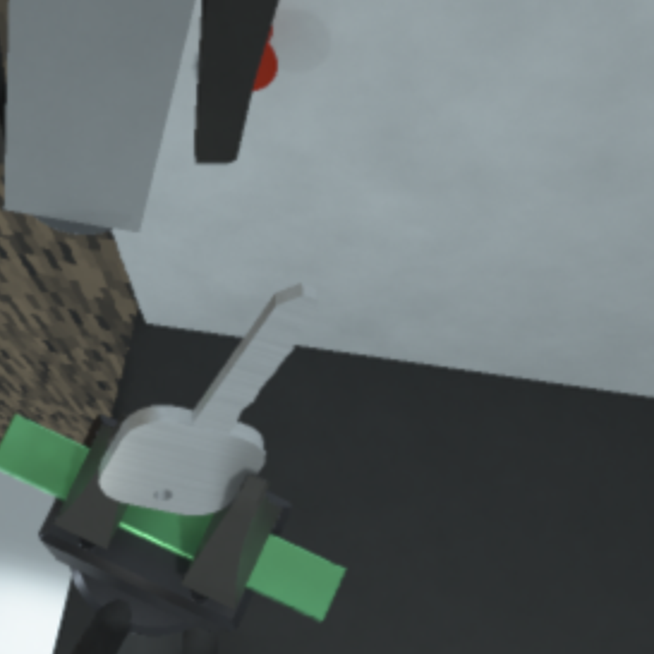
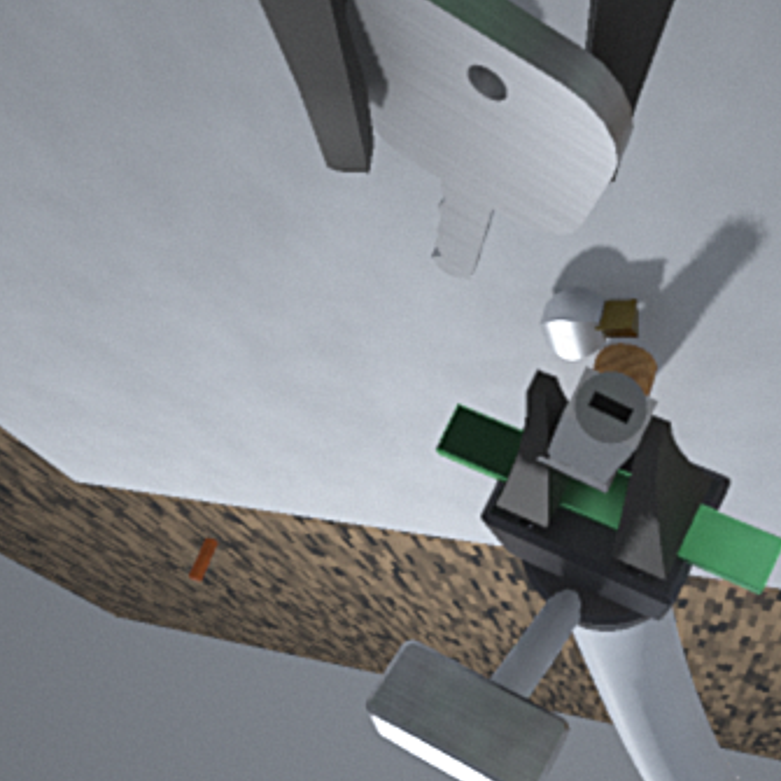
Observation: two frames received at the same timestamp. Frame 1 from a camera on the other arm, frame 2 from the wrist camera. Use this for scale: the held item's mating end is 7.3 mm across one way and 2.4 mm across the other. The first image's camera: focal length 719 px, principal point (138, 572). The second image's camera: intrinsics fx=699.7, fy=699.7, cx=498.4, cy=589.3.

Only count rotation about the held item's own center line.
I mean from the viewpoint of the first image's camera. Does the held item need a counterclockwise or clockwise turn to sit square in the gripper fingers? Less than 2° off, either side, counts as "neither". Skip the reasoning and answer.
clockwise

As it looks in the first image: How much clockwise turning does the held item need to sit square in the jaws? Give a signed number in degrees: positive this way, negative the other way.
22.9
